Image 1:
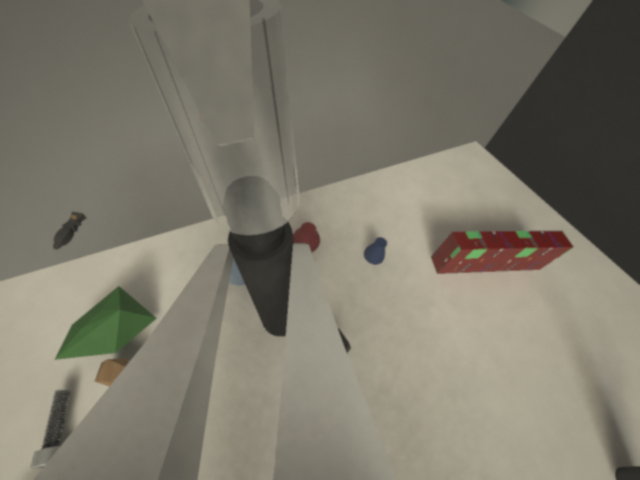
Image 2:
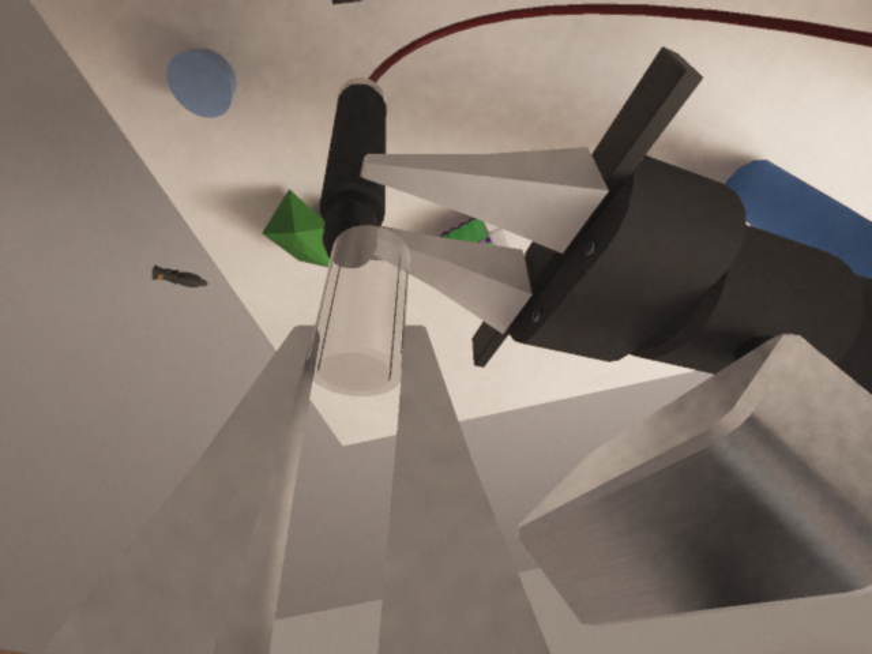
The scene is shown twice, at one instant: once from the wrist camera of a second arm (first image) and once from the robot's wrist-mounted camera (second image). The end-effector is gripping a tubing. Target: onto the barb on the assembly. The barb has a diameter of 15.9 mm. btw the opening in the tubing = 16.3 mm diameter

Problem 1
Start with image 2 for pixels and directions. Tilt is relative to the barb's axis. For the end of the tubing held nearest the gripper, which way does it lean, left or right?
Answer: left

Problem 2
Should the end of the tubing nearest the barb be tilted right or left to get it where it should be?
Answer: left

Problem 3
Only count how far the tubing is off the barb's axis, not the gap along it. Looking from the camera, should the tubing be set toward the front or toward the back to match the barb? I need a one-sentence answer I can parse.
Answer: It should be set toward the back.

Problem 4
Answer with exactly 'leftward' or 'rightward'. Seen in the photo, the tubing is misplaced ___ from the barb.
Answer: rightward
